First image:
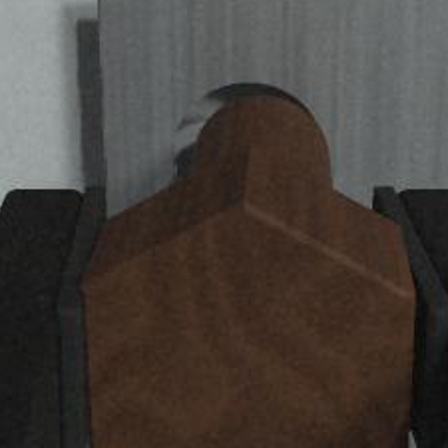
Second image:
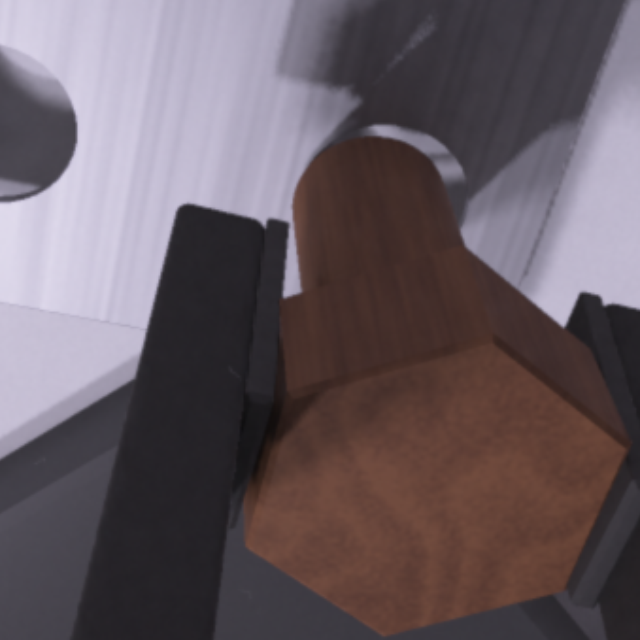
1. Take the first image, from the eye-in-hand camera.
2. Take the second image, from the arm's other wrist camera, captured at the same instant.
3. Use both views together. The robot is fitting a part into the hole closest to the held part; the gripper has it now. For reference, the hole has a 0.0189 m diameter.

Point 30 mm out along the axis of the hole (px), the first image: [251, 261]
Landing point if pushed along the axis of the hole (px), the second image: [368, 199]
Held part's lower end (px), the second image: [369, 206]
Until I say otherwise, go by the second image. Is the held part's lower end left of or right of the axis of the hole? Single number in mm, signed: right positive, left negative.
-1
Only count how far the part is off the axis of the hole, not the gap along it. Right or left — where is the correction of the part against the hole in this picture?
Right
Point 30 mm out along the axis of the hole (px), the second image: [403, 360]
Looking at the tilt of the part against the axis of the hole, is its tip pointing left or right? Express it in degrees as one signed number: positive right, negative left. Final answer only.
-3
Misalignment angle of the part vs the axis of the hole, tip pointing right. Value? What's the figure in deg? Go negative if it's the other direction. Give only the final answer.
-3
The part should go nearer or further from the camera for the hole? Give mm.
Further, 1 mm.
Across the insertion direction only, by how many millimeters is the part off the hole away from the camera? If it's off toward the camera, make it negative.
-1 mm
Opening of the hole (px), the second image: [382, 203]
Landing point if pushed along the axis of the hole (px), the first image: [261, 155]
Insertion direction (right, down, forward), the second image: [0.03, -0.51, 0.86]
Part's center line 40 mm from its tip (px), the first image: [249, 327]
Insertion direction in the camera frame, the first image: [0.04, -0.29, 0.96]
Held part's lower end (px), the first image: [261, 160]
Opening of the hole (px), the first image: [248, 154]
